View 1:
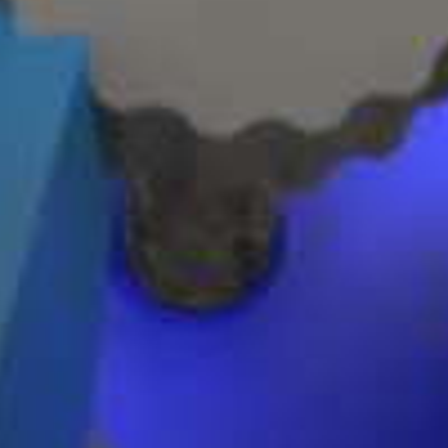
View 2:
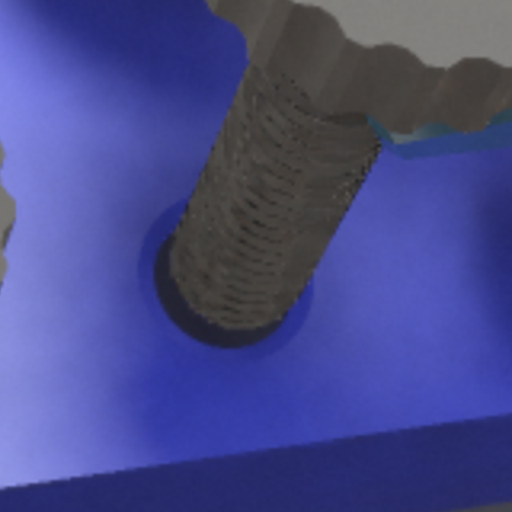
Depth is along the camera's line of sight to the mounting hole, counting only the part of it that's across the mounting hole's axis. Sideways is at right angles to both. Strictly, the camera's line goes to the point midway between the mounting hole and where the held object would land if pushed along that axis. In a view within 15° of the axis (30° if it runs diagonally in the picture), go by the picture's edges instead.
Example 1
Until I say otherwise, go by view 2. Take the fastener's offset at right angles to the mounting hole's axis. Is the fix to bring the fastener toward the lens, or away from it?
Toward the lens, 1 mm.

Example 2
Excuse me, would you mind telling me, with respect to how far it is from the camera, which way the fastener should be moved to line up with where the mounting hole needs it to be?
Nearer the camera

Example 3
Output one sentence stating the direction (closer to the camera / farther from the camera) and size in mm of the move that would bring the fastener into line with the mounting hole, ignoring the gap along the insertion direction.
Move it 1 mm closer to the camera.

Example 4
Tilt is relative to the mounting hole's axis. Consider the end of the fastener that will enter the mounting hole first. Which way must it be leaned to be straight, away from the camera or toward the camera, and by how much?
Away from the camera, 2°

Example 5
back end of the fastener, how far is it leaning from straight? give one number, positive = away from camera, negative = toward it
+2°

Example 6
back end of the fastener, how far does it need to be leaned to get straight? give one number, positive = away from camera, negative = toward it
-2°
